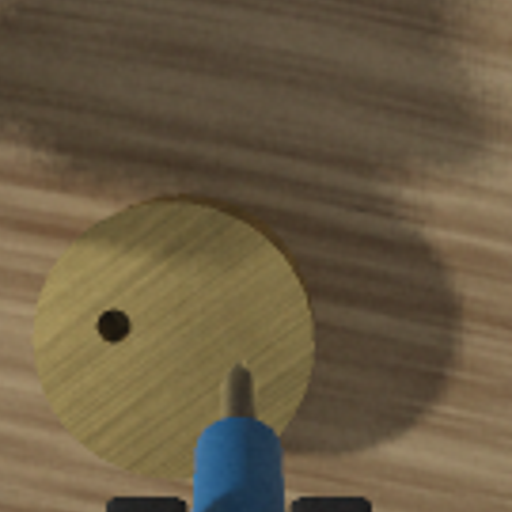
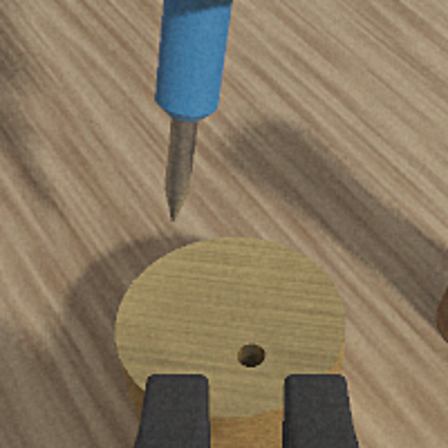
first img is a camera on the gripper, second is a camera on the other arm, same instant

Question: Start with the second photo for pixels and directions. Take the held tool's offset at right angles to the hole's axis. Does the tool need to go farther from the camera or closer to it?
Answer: Closer to the camera, by 17.4 mm.

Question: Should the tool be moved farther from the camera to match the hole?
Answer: No

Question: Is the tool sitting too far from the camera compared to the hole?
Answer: Yes

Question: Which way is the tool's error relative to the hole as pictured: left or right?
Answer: Left

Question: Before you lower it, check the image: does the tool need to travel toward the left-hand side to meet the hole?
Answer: No

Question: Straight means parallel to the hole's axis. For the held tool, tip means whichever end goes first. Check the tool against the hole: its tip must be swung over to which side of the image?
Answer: Right

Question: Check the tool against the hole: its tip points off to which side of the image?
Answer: Left

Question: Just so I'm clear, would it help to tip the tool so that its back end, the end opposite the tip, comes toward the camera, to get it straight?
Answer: Yes
